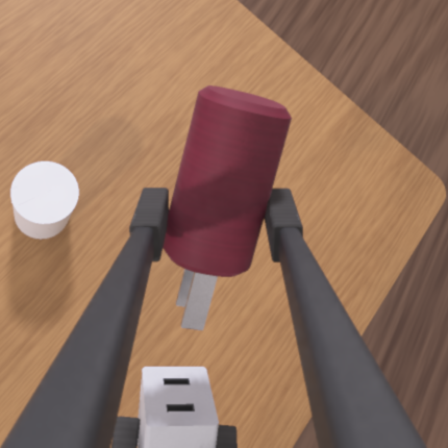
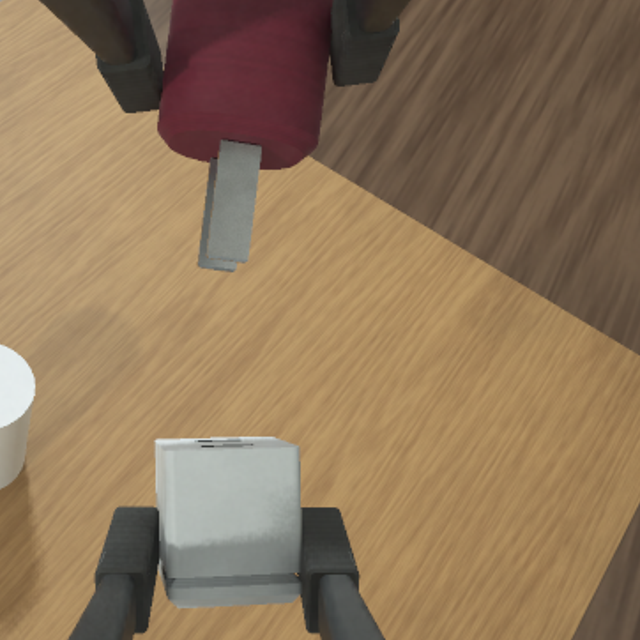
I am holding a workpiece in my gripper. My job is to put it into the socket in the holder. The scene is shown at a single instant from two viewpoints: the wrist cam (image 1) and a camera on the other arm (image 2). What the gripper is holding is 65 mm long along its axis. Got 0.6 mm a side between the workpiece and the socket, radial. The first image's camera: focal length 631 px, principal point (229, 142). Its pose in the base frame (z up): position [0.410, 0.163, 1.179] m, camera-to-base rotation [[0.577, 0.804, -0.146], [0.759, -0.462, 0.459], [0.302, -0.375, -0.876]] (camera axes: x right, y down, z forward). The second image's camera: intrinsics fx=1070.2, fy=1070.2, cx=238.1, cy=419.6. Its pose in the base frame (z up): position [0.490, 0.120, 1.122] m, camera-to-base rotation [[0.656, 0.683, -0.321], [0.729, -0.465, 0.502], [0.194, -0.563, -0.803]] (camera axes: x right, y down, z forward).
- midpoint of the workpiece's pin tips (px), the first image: (188, 317)
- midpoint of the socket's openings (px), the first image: (178, 394)
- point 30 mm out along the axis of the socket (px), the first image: (187, 303)
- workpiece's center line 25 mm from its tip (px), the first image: (209, 235)
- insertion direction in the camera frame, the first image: [-0.11, 0.97, 0.23]
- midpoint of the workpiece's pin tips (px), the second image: (221, 265)
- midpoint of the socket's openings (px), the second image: (222, 443)
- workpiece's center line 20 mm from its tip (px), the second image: (236, 139)
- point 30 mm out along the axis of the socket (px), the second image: (218, 257)
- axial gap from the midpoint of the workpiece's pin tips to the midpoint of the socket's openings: 28.3 mm
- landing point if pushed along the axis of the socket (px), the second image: (225, 444)
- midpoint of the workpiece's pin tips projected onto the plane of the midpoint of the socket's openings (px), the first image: (179, 404)
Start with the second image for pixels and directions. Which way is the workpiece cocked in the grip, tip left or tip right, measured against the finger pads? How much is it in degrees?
14° left
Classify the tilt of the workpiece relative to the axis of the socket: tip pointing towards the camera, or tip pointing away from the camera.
towards
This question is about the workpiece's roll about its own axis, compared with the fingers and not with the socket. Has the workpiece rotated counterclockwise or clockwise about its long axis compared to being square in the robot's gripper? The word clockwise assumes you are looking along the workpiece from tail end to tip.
counterclockwise
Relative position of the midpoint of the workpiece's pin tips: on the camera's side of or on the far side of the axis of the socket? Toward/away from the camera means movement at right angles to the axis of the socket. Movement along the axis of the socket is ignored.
camera's side
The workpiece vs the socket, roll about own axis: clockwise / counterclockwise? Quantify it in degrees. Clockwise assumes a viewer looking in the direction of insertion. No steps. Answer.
1° counterclockwise
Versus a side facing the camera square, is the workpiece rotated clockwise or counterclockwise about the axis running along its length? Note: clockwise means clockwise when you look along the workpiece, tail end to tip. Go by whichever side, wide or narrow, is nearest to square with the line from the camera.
counterclockwise
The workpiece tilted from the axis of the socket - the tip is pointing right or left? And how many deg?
8° left
